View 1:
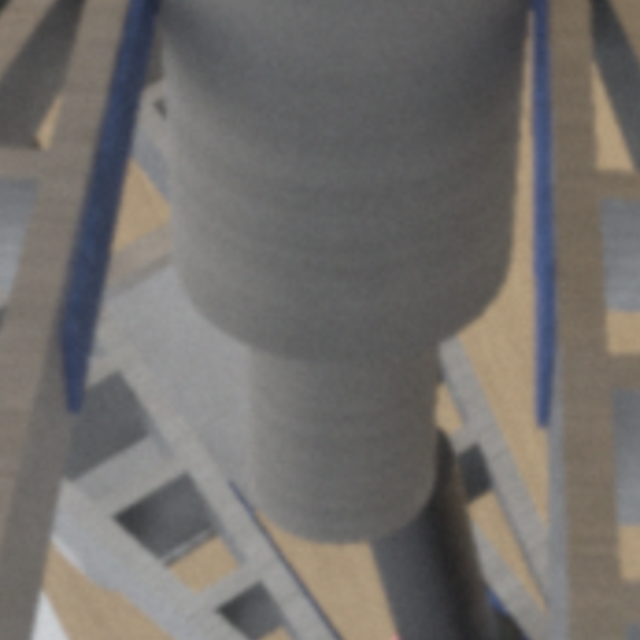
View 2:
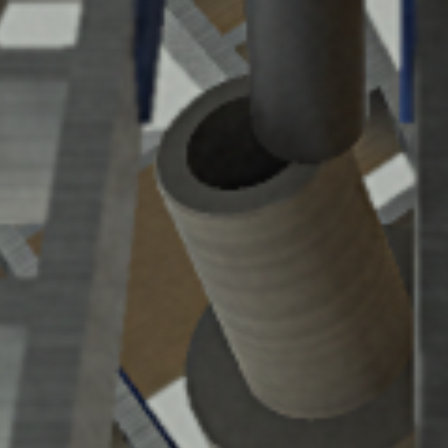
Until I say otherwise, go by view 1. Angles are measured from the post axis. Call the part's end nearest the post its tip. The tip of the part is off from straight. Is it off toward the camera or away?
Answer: toward
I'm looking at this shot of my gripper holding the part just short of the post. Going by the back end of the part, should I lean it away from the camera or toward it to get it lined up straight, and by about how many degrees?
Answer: Toward the camera, 9.5°
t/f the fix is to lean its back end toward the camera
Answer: true
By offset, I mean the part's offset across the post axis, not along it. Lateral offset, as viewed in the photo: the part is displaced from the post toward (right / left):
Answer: Left
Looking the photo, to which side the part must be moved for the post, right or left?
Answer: Right
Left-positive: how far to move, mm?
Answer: -4.2 mm
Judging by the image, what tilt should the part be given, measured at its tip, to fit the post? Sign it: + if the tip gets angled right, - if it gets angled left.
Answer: 11.7°
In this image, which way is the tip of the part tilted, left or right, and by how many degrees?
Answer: Left, 11.7 degrees
